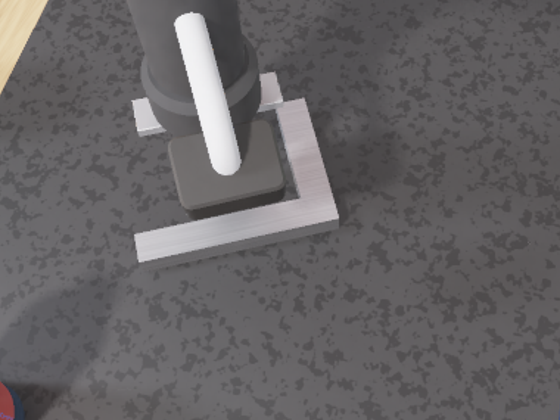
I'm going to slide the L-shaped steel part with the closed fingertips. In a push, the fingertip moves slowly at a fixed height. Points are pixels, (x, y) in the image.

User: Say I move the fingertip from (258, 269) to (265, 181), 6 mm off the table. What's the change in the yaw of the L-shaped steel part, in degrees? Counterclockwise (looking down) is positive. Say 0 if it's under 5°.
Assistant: 0
